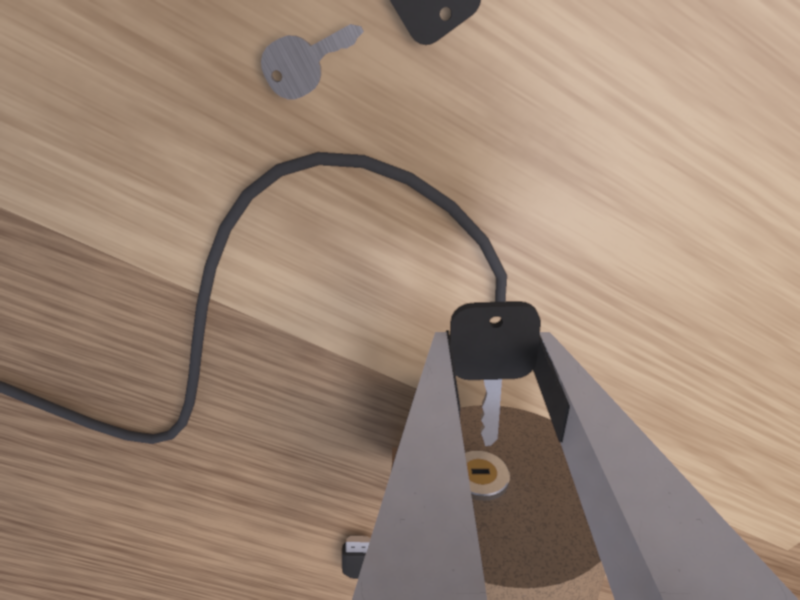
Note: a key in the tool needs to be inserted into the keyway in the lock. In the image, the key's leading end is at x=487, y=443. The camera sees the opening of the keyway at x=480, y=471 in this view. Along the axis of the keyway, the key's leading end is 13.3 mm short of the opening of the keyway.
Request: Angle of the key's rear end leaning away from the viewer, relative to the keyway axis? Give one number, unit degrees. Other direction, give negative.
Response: 0
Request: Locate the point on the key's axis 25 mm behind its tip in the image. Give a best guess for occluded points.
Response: x=491, y=386
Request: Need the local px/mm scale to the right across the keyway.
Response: 2.8
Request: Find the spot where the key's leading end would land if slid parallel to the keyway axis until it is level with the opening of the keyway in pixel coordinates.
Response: x=484, y=470
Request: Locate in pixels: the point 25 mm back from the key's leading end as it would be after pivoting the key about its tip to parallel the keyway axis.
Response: x=493, y=386
